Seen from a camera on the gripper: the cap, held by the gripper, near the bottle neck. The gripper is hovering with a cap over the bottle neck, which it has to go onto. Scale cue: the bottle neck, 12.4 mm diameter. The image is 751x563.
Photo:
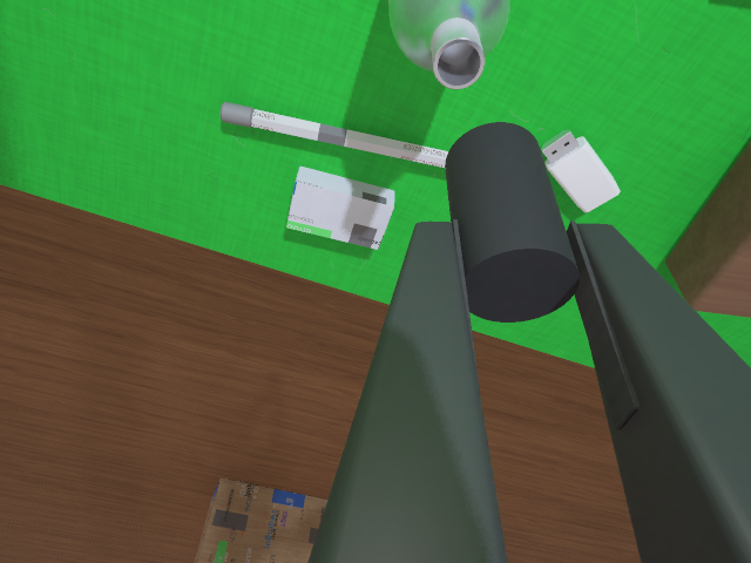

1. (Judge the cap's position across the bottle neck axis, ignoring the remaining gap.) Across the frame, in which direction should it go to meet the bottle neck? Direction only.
left

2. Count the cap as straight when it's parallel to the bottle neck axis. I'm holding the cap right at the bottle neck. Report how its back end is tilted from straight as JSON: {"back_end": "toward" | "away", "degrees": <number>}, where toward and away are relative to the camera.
{"back_end": "away", "degrees": 6}

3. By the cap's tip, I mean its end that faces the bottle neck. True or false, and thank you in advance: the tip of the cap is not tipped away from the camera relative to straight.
True

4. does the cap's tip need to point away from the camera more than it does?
yes

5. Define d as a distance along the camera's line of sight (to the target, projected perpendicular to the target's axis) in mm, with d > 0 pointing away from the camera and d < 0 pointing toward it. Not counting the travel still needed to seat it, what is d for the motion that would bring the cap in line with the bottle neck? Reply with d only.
-4
